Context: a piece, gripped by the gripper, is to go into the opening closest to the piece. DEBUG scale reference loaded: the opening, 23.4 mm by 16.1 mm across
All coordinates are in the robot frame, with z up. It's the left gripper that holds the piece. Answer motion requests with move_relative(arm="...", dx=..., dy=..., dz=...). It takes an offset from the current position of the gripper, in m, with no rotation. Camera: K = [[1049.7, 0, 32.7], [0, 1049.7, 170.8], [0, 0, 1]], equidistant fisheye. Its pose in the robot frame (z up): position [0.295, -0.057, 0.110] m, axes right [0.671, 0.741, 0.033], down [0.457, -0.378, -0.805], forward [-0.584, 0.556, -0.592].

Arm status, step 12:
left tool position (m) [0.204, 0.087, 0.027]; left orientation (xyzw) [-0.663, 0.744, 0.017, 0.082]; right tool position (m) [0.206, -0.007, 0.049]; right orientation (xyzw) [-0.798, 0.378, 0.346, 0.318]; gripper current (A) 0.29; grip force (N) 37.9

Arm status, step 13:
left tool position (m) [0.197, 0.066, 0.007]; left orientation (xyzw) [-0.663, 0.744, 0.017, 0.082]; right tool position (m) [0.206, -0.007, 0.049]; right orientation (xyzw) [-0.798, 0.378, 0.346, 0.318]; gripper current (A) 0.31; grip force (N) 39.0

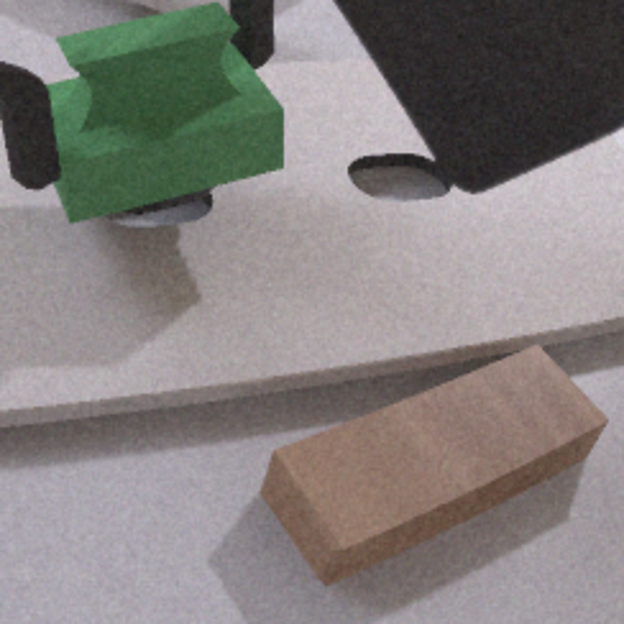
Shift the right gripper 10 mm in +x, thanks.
move_relative(arm="right", dx=0.010, dy=0.000, dz=0.000)

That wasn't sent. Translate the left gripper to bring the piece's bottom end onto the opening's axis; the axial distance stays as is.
move_relative(arm="left", dx=-0.002, dy=0.001, dz=0.000)

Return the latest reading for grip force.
39.0 N

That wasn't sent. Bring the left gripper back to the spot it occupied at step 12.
move_relative(arm="left", dx=0.007, dy=0.021, dz=0.020)
